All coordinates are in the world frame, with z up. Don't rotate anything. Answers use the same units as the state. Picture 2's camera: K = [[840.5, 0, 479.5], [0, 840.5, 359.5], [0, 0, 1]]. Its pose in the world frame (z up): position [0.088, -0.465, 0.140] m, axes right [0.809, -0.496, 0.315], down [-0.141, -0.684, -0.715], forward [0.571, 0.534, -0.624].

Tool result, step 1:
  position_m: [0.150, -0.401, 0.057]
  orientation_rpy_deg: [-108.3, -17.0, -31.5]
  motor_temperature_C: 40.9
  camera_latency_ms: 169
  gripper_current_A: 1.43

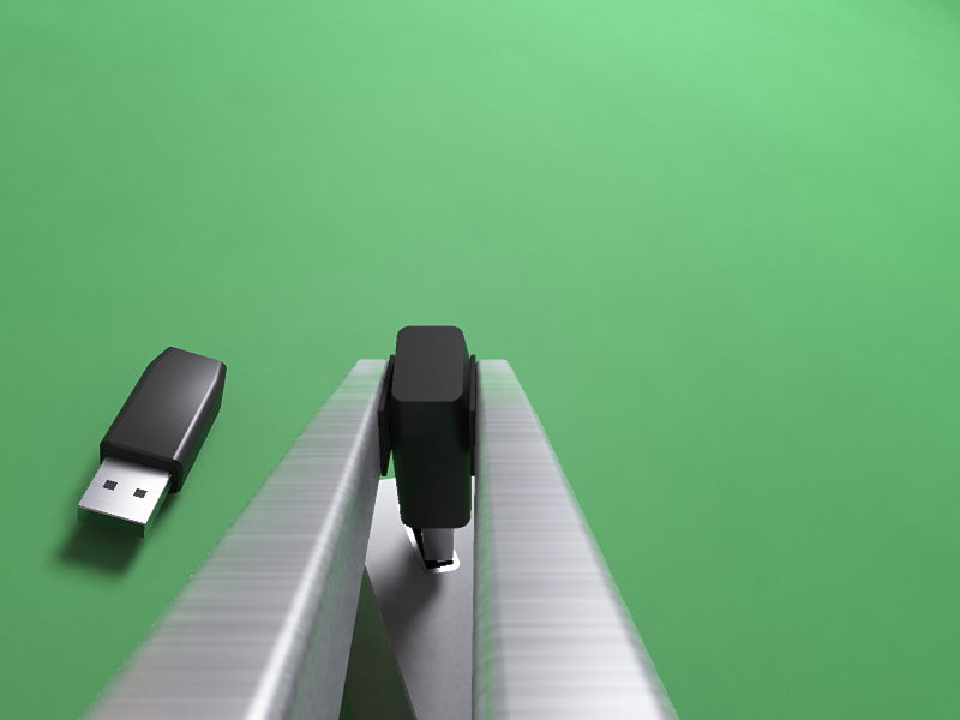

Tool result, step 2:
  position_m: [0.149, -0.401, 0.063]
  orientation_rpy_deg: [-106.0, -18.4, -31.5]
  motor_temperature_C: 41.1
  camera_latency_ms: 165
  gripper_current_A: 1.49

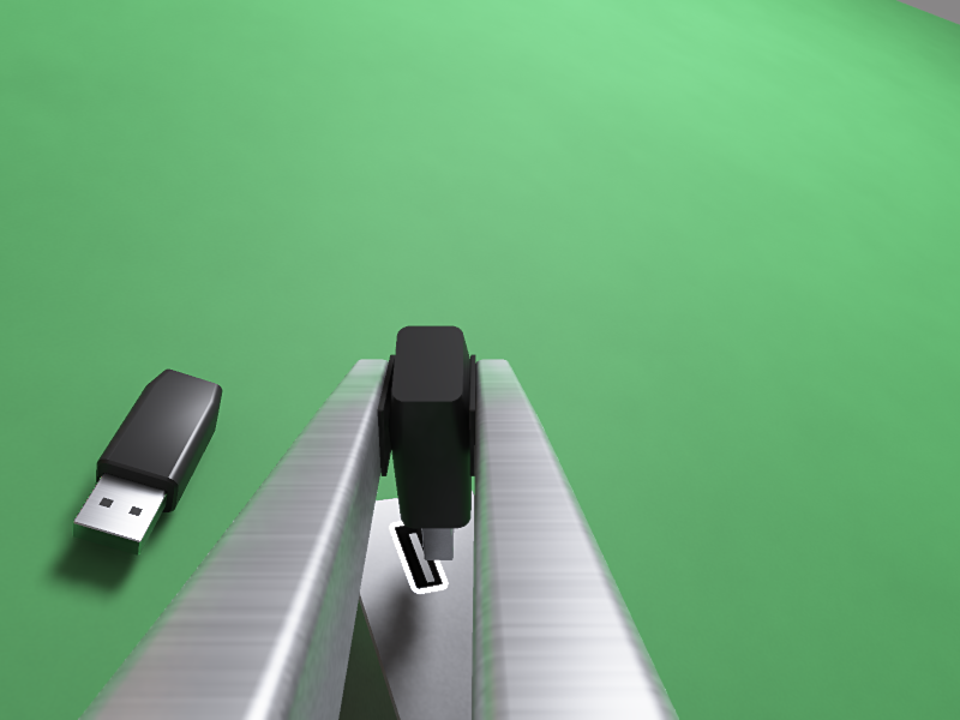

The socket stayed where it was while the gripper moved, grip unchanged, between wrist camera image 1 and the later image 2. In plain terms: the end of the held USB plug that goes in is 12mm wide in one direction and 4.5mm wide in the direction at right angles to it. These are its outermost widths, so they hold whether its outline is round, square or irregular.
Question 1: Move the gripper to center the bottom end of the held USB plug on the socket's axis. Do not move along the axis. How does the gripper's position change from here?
[-0.001, 0.001, 0.000]
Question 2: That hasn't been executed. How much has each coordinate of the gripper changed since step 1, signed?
[-0.001, 0.000, 0.006]
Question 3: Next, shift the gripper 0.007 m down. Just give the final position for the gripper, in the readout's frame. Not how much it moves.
[0.149, -0.401, 0.056]
